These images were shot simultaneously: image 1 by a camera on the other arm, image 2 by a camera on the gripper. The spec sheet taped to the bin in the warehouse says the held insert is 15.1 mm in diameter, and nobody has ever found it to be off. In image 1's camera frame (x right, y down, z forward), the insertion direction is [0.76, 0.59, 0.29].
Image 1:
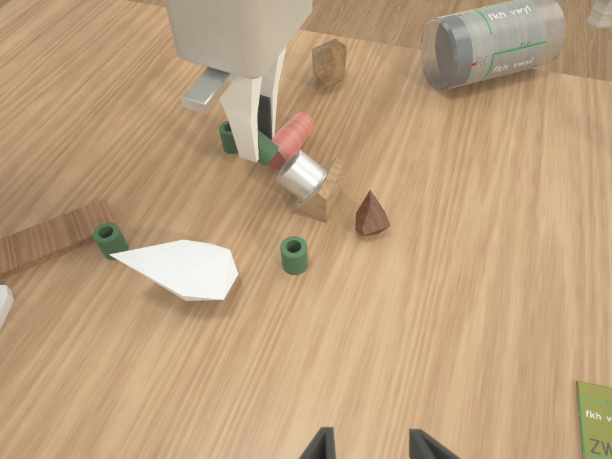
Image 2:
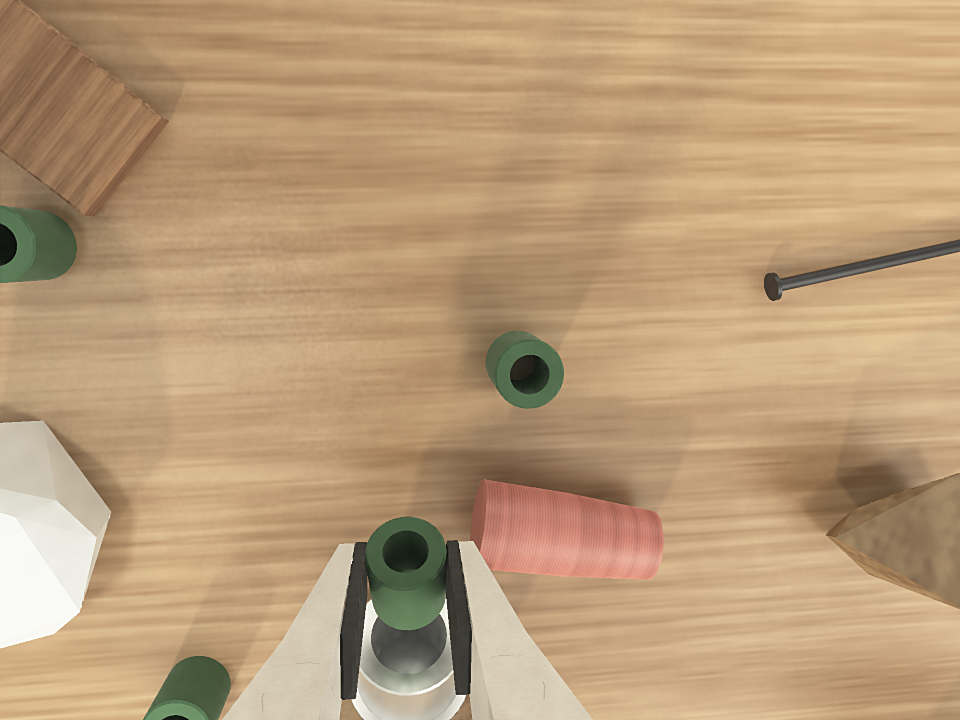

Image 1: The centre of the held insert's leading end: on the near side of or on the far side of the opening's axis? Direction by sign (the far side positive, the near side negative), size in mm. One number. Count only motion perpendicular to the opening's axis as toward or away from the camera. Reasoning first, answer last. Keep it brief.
Image 1: leading end at (270, 156), opening at (288, 164)
Image 2: leading end at (409, 593), opening at (409, 635)
Let g be the gap along the axis, d the offset away from image 1's camera, and s the offset downward in image 1
s ≈ 2.4 mm
In image 1 it looks 11.5 mm out along the axis: 0.98 g + 0.18 d = 11.5
In image 2 it looks 0.1 mm across the axis (right is positive): 0.65 d - 0.76 s = 0.1
Solving: g = 11.2 mm, d = 3.0 mm
Final answer: 3.0
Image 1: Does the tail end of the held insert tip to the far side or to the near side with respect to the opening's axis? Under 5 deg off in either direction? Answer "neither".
neither
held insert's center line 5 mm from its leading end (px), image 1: (264, 150)
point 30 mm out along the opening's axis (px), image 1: (249, 133)
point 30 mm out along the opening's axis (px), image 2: (408, 564)
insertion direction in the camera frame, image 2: [-0.07, 0.70, 0.71]
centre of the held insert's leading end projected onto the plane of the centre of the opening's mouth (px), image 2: (409, 617)
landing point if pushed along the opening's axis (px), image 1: (284, 167)
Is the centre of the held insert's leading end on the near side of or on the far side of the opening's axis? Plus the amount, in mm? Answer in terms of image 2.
far side, 3.9 mm
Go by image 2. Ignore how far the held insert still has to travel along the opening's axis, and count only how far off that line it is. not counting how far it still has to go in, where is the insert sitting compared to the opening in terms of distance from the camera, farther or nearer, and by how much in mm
farther, 3.9 mm
